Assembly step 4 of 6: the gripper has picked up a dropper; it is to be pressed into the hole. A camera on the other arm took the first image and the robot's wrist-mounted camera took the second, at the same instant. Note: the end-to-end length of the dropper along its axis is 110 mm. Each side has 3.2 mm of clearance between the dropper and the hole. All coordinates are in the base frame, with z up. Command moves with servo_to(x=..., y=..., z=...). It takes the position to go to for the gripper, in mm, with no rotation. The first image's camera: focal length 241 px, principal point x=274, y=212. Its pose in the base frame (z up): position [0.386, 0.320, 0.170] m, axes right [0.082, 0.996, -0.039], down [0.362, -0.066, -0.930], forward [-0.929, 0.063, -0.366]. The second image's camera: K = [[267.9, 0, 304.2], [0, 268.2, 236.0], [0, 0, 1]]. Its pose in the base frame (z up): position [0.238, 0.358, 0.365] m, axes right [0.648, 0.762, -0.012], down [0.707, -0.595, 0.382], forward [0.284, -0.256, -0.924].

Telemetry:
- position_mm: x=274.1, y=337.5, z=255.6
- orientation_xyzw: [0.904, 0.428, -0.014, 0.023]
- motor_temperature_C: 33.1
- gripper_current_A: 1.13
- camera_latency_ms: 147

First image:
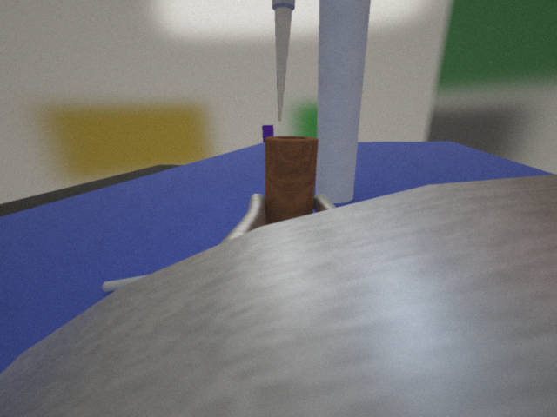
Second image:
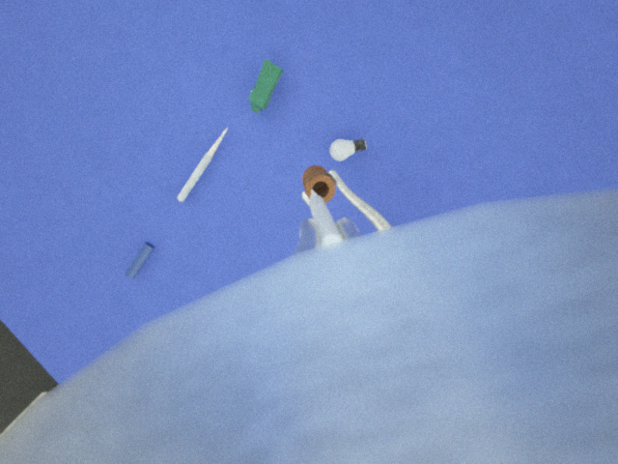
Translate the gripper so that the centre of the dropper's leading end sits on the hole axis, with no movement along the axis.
servo_to(x=279.7, y=342.3, z=255.3)
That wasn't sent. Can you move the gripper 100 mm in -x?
servo_to(x=174.1, y=337.5, z=255.6)
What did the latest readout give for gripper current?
1.13 A
